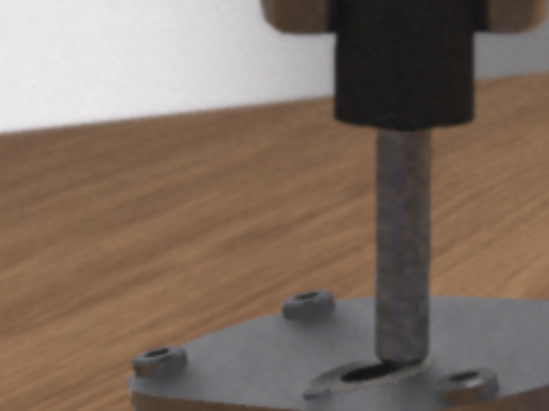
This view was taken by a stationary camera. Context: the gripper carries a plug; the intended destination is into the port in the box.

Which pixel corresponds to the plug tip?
(401, 361)
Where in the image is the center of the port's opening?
(371, 373)
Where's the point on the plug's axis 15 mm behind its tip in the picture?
(403, 159)
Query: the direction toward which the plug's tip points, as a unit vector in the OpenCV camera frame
[-0.01, 0.99, 0.12]
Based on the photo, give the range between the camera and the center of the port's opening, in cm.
20.4 cm
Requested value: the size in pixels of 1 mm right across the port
13.6
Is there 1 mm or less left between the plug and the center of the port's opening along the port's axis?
yes
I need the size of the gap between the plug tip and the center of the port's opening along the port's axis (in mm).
0.5 mm
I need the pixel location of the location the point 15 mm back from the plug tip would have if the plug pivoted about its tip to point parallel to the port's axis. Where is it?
(357, 164)
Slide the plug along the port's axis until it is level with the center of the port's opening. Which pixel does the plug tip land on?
(403, 368)
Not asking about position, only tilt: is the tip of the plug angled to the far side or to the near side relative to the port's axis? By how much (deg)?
far side, 1°
